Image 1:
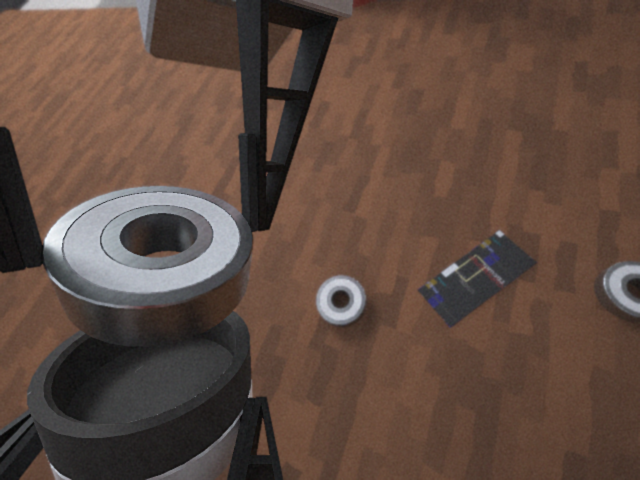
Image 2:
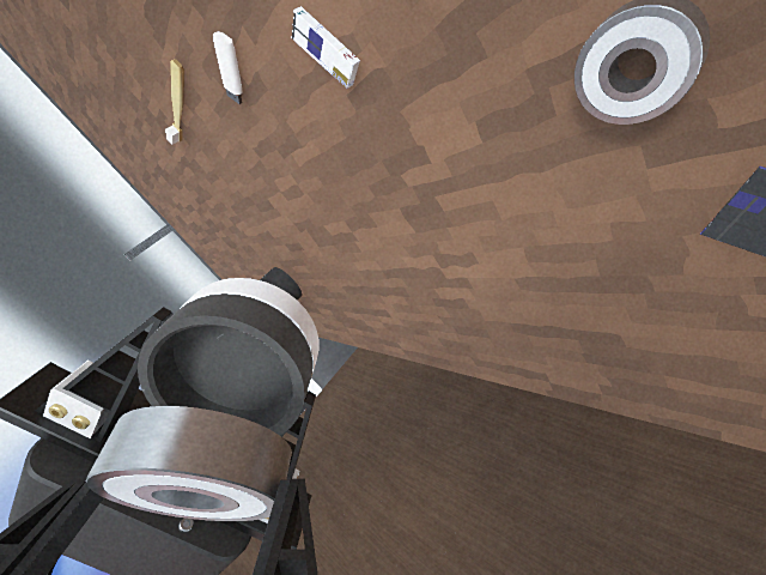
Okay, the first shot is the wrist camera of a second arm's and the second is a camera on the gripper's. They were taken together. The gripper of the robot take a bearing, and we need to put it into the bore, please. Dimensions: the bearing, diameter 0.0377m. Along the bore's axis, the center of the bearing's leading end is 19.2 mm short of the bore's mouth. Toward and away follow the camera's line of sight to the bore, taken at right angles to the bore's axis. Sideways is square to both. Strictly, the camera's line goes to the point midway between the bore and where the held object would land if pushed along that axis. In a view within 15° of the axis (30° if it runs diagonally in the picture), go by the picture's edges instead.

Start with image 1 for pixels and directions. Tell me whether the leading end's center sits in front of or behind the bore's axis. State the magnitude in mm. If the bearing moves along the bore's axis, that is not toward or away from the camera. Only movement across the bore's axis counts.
0.6 mm behind
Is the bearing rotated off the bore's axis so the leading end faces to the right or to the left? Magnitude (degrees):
0 deg
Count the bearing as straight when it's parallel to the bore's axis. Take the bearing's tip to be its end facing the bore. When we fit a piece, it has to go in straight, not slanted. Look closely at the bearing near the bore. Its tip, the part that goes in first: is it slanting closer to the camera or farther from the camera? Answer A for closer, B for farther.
B
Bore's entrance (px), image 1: [153, 348]
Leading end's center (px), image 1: [165, 272]
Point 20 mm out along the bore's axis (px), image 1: [140, 274]
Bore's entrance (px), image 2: [222, 387]
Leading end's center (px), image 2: [208, 443]
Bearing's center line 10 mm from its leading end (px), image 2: [191, 492]
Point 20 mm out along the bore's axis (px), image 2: [186, 446]
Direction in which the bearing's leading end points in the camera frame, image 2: [0.04, -0.72, 0.69]
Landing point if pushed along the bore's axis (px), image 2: [239, 387]
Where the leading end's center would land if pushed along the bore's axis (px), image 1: [175, 341]
